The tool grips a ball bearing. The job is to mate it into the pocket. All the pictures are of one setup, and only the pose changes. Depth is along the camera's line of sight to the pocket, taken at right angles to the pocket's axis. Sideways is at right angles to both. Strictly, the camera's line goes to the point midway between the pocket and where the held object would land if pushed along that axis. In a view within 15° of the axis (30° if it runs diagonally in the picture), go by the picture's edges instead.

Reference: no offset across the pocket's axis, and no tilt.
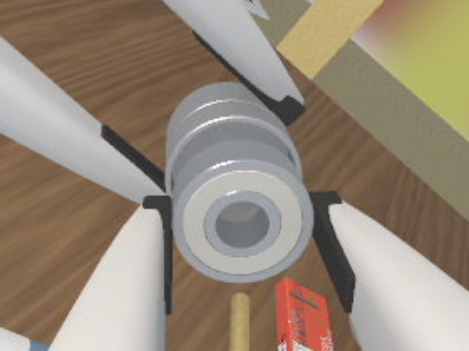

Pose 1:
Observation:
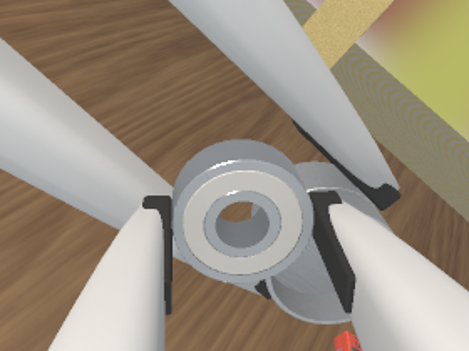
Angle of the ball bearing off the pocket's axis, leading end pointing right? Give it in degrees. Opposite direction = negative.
0
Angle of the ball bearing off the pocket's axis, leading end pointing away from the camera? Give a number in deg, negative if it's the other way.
0
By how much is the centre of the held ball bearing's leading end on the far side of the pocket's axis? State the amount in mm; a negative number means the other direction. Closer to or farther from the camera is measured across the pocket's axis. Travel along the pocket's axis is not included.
-29.3

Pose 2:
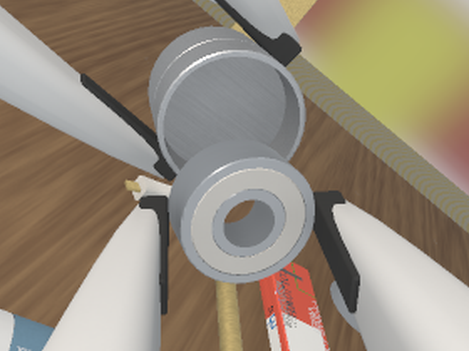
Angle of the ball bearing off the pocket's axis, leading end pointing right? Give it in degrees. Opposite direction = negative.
-7
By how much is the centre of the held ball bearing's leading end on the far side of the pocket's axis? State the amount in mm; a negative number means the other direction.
15.2

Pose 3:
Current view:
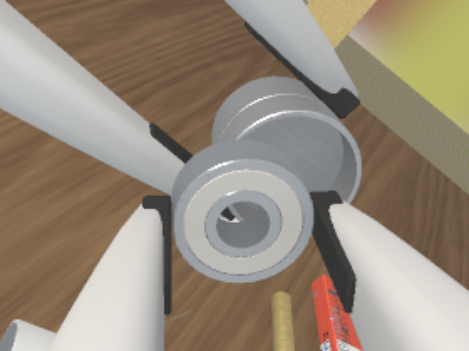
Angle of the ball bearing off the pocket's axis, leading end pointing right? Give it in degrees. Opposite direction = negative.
-1

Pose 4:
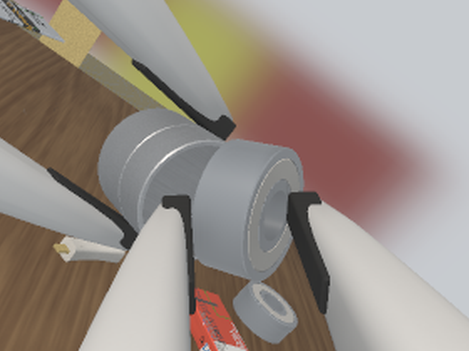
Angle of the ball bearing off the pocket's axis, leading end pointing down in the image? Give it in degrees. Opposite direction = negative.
22
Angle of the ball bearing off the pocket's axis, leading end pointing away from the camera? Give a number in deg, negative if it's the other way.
-23
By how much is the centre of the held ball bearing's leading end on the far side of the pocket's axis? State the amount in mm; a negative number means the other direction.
-4.7

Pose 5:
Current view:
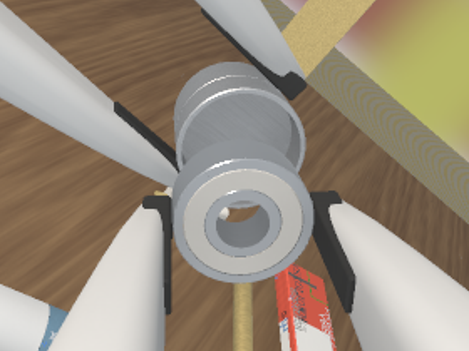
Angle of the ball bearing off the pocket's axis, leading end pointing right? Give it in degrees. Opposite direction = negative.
0
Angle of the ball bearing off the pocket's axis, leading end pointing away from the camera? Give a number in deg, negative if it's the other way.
0
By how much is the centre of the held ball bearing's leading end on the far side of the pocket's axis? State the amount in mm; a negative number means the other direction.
2.6

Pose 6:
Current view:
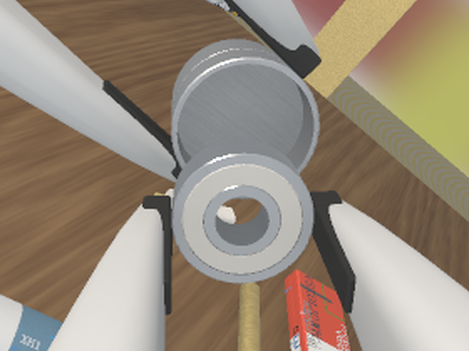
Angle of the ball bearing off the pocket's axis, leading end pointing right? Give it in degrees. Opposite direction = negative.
0
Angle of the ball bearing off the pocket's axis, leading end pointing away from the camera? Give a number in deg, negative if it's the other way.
2
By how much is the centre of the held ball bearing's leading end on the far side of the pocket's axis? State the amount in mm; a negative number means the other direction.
14.2

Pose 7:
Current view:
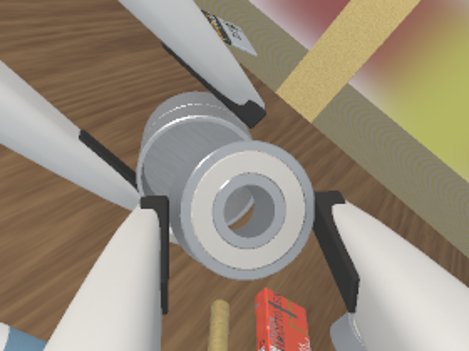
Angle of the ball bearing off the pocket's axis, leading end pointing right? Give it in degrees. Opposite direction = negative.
-16
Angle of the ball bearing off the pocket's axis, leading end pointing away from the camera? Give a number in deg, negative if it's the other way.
14
